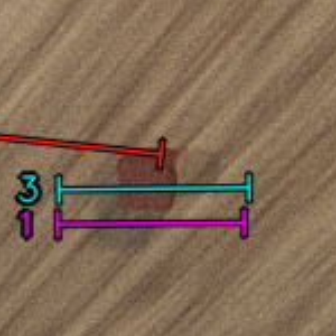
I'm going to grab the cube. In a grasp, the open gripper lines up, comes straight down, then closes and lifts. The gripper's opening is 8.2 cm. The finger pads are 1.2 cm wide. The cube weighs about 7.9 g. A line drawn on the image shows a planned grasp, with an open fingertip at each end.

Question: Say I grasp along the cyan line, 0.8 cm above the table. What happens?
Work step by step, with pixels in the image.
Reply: Open fingertips: (58, 189) and (248, 187)
Way in: clear.
The fingers overlap it by 1.3 cm from their tips.
Width at the pads: 2.0 cm
Once gripped, the pads press on it head-on.
Weight: about 7.9 g
Center of mass: (148, 178), 0.7 cm horizontally from the middle of where it's gripped
The pads can hold that.
Answer: It's held firmly, and lifts cleanly.
